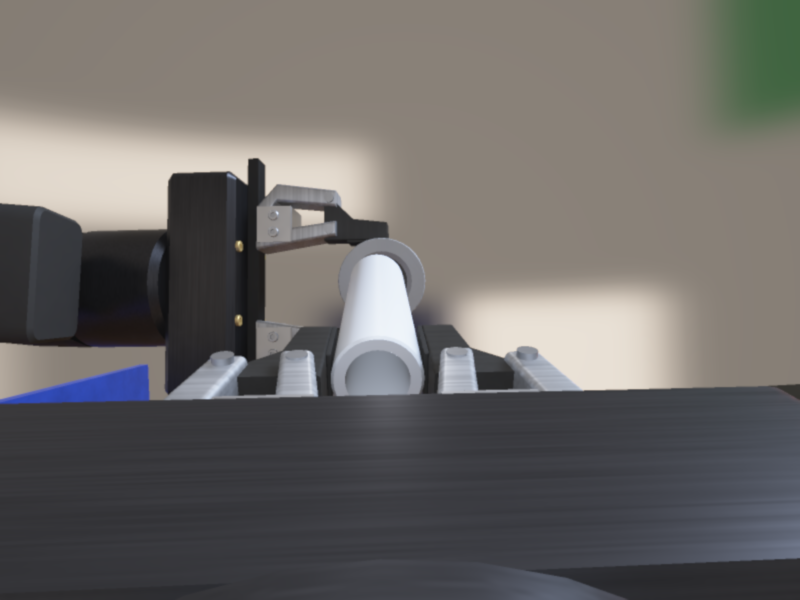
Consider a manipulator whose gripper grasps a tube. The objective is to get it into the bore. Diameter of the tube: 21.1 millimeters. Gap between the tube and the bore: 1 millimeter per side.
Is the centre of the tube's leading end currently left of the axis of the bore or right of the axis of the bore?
left
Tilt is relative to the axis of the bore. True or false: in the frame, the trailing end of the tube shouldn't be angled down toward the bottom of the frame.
True
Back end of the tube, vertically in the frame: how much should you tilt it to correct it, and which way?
20°, up
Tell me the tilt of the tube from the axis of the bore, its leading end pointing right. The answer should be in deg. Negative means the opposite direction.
-1
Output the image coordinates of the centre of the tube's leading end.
(376, 280)
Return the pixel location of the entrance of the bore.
(381, 281)
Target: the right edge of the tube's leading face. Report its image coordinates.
(402, 280)
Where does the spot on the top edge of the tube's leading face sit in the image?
(376, 254)
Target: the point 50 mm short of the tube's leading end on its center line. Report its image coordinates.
(377, 320)
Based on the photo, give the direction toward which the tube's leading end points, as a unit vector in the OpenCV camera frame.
[-0.06, -0.28, 0.96]
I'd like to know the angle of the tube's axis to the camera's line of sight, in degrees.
14°
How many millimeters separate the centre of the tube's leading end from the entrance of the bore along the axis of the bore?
Can't tell exactly from nearly end-on: probably 14 to 38 mm. A side view would settle it.
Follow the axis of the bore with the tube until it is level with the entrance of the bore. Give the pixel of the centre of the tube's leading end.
(377, 286)
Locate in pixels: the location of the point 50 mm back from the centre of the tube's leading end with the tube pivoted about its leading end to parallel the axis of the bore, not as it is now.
(374, 263)
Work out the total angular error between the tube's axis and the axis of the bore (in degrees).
20°
